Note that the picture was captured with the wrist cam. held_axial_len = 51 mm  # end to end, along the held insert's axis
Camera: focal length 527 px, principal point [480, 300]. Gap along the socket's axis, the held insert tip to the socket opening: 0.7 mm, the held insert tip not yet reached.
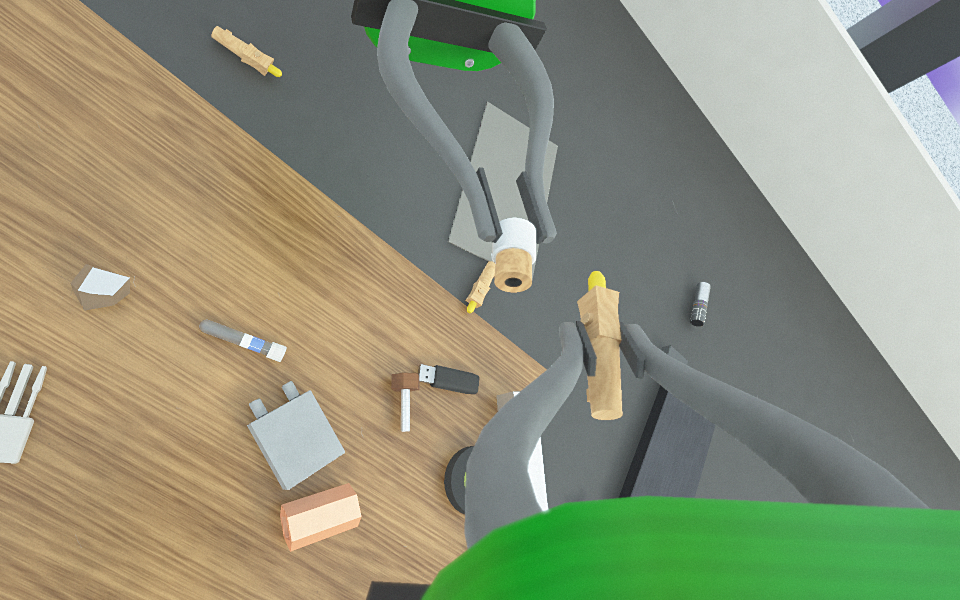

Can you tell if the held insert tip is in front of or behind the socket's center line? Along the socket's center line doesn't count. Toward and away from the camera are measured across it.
in front

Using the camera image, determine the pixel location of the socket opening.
[513, 282]

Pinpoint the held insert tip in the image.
[596, 273]

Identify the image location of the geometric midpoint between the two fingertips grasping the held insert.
[598, 329]

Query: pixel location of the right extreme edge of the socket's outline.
[522, 282]

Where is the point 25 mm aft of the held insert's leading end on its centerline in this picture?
[600, 338]

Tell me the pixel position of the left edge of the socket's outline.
[504, 282]

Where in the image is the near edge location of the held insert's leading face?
[596, 271]

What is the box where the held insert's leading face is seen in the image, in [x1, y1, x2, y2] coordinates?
[591, 271, 601, 276]

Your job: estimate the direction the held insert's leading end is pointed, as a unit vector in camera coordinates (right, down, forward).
[0.05, -0.85, 0.52]

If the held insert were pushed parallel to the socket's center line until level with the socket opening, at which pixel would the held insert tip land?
[595, 272]

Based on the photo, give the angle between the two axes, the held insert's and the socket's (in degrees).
0
